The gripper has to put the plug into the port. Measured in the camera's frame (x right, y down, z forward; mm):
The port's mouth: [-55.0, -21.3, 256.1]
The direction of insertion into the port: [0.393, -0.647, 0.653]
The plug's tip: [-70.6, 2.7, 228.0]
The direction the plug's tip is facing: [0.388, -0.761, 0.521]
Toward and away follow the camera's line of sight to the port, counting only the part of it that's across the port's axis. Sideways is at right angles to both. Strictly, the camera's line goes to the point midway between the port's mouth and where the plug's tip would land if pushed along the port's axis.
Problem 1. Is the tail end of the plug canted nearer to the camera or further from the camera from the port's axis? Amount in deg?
further, 8 deg

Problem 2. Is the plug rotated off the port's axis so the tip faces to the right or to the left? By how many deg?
left, 6 deg

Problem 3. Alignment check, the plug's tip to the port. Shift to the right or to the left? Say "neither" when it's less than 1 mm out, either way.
right

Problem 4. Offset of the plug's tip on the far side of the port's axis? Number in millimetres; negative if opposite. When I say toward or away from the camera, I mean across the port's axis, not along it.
-2.2
